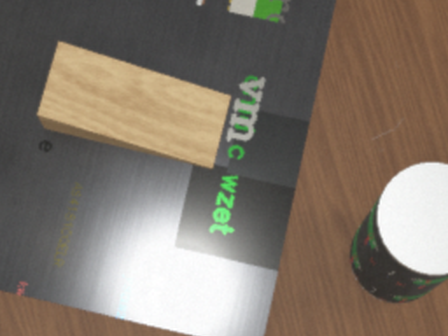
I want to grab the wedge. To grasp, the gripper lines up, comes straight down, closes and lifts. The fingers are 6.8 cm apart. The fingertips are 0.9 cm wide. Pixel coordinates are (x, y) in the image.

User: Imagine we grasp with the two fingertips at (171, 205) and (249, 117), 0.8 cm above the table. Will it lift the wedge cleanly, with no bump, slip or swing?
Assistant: No.
